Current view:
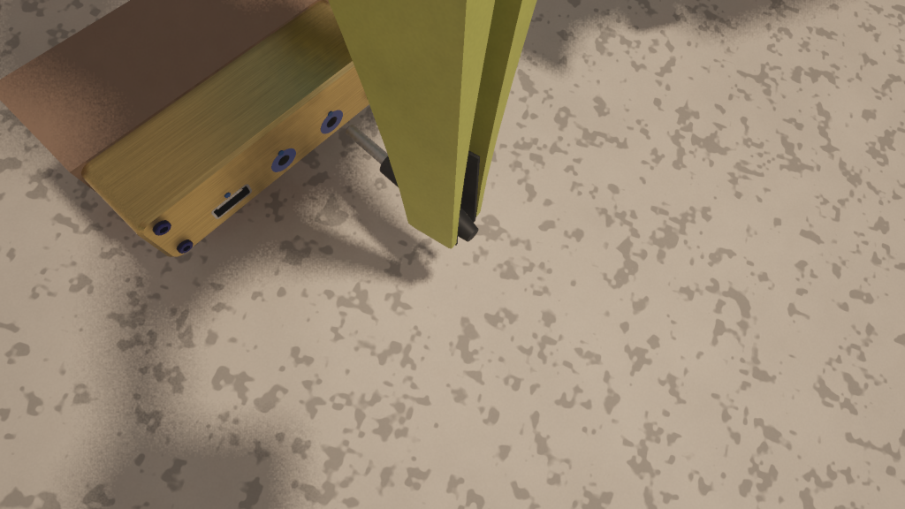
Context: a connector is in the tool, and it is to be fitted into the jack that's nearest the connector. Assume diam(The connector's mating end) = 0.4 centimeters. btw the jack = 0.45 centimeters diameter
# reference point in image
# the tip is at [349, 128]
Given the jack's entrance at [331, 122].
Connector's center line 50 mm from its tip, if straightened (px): [462, 232]
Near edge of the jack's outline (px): [329, 119]
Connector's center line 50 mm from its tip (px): [463, 227]
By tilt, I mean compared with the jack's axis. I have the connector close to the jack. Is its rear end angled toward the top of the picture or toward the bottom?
Top
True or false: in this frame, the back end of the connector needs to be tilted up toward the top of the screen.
False
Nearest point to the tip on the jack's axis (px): [348, 137]
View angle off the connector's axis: 60°
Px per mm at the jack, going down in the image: 3.0
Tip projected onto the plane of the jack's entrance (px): [331, 112]
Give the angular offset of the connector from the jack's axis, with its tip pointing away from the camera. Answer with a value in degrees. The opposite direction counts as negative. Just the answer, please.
5
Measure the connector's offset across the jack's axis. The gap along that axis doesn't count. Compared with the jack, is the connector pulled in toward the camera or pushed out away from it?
Pulled in
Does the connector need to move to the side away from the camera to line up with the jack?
Yes
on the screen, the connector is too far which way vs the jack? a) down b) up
b
